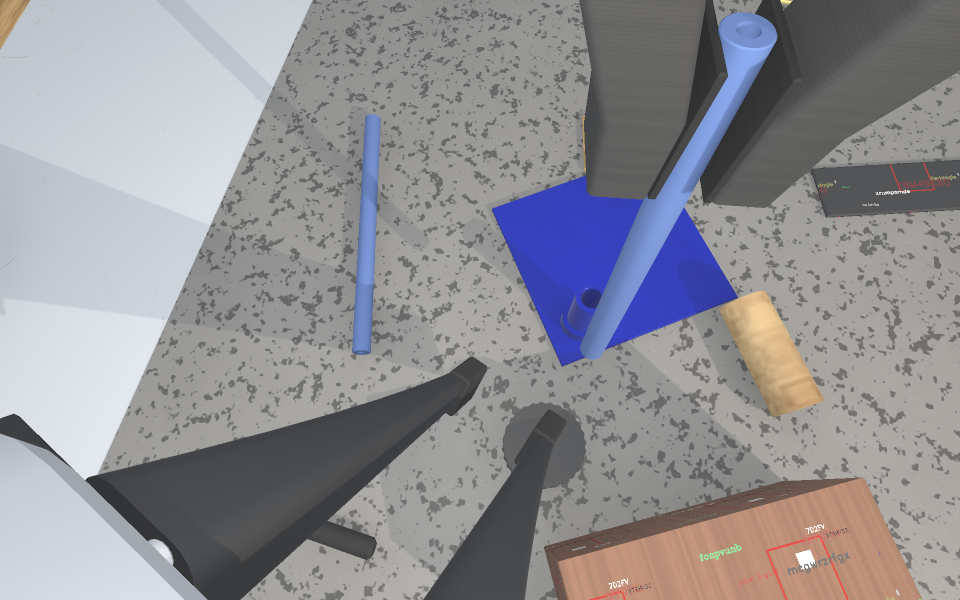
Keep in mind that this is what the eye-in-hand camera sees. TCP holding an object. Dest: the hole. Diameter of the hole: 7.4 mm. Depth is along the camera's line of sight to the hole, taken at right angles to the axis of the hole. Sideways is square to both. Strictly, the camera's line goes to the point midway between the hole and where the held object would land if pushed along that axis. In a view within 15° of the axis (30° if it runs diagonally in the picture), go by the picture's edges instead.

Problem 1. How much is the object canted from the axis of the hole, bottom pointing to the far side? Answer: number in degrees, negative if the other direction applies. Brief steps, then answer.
Bottom at (591, 348)
50 mm back along its center line: (631, 268)
If it were straight, that would be at (629, 291)
The difference has a component of 21.1 px to the far side
At about 4.08 px/mm, that's 21.1 / 4.08 = 5.2 mm
Its top leans asin(5.2 / 50) = 6° that way, so its bottom points to the near side
Final answer: -6

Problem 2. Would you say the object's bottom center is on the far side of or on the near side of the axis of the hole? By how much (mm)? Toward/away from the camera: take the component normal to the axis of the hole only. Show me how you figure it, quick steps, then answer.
Bottom at (591, 348), hole at (591, 297)
Gap along the axis ≈ 12.6 mm
Pushed straight in, it lands at (585, 358)
Its miss has a component of 56.2 px to the near side
Scale that way ≈ 2.79 px/mm
Offset = 56.2 / 2.79 = 20.1 mm
Final answer: 20.1 mm to the near side

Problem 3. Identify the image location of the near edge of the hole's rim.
(586, 306)

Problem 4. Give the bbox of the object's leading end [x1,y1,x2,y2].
[580, 338, 603, 359]

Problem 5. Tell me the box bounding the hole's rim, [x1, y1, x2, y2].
[581, 287, 602, 308]

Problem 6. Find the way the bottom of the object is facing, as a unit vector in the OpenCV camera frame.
[0.01, 0.46, 0.89]

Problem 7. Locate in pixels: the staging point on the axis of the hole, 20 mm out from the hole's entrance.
(602, 275)

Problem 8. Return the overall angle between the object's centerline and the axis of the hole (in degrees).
6
